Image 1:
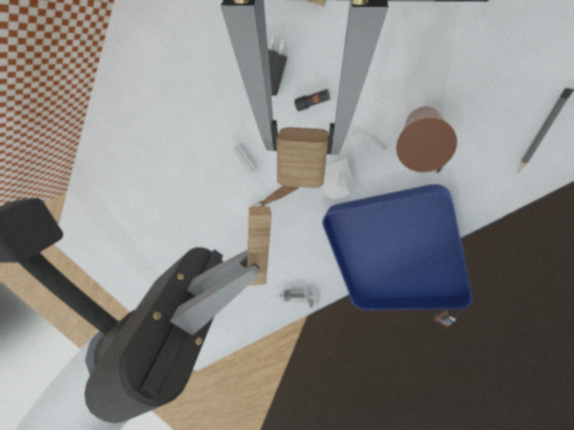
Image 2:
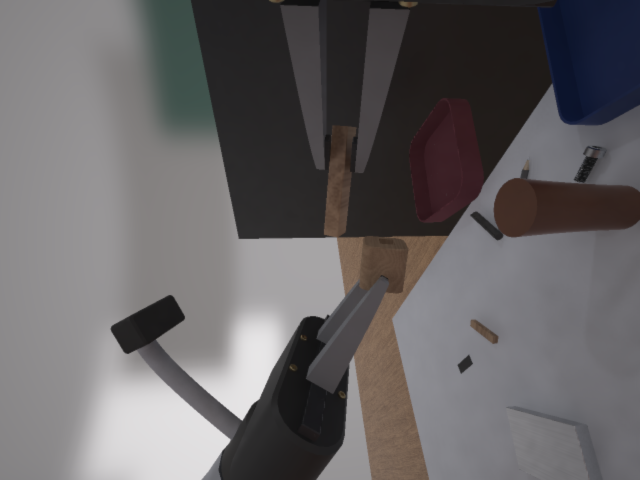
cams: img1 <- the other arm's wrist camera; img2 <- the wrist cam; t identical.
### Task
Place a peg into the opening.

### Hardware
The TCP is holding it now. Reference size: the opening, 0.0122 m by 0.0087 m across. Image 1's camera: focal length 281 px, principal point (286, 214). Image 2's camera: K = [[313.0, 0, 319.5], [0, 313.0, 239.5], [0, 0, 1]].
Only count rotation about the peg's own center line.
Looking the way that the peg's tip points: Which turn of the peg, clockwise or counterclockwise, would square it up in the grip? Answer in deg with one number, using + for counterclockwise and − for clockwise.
19
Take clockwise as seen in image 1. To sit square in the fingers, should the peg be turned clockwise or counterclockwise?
Clockwise
